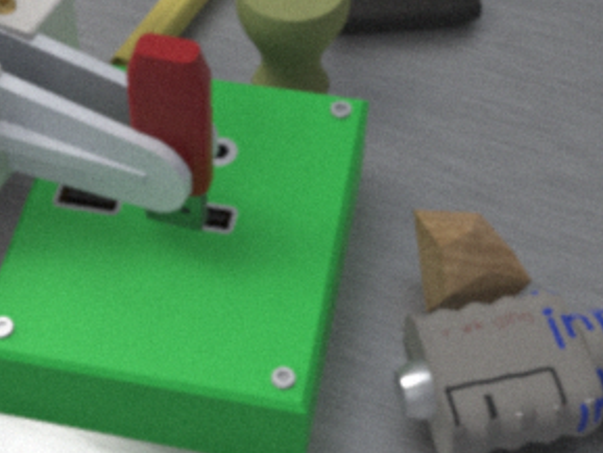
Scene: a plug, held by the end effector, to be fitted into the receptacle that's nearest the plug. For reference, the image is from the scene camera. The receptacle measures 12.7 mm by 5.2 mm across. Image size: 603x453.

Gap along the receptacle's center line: 3.7 mm
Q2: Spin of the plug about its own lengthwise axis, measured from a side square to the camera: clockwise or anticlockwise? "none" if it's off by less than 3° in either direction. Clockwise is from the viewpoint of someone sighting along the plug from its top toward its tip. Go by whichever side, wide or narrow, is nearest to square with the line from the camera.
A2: Clockwise
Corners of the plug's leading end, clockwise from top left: (152, 202), (208, 215), (201, 232), (145, 219)
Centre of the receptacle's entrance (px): (201, 215)
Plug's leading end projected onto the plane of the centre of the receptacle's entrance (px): (177, 228)
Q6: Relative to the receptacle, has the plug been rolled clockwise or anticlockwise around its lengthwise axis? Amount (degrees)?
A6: Clockwise, 5°
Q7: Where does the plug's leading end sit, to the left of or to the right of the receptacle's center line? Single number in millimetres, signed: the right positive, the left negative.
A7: -4.9
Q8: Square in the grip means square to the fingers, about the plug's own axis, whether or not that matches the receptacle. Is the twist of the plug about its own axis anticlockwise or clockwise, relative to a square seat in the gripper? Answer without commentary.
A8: Anticlockwise
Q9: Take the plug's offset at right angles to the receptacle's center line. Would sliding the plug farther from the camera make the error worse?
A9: No
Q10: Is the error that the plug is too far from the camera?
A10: No
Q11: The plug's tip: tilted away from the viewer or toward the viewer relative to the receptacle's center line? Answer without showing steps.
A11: Toward
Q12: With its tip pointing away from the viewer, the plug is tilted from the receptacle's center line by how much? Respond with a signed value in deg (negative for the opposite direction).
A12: -3
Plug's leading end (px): (176, 217)
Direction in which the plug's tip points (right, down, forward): [0.03, 0.63, 0.78]
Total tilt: 4°
